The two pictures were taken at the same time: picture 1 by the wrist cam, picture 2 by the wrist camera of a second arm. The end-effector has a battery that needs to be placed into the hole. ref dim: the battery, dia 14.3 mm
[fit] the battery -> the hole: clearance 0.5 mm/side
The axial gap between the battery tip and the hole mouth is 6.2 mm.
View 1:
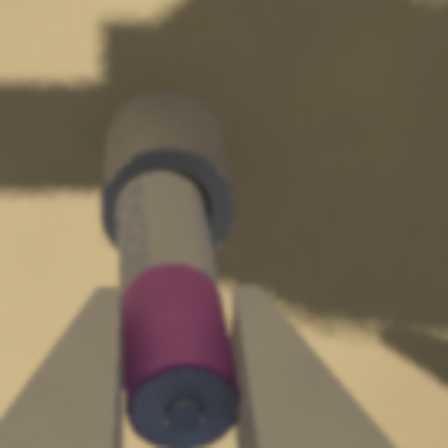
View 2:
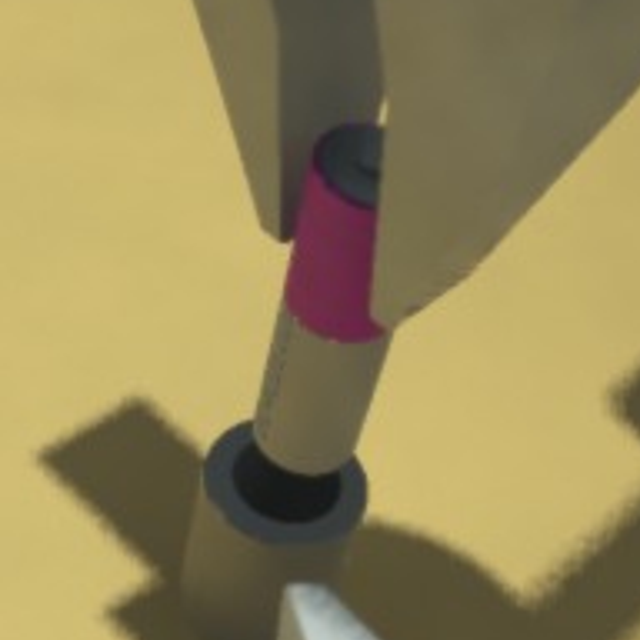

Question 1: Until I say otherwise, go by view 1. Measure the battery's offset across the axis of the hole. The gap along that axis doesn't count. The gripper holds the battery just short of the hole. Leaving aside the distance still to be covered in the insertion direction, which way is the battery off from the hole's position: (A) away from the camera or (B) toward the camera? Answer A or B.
B

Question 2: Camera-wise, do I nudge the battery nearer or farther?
farther

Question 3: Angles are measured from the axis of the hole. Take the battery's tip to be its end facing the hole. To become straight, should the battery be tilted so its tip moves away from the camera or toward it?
It should be tilted so its tip moves away from the camera.
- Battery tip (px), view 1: (159, 210)
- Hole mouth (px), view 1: (167, 212)
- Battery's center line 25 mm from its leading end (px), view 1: (170, 295)
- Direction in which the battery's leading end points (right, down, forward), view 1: [-0.06, -0.60, 0.80]
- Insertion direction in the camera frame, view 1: [-0.01, -0.54, 0.84]
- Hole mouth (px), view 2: (287, 478)
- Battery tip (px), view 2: (304, 432)
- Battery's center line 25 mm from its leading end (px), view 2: (338, 312)
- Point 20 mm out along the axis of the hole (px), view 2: (313, 380)
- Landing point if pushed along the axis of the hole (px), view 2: (296, 461)
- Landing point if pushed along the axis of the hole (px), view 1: (159, 194)

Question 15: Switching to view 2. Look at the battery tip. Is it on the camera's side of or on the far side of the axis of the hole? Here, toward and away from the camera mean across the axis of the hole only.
Far side

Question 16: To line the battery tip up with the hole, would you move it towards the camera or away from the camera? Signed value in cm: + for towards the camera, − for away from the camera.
0.4

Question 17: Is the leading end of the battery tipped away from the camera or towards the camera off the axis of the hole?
Away
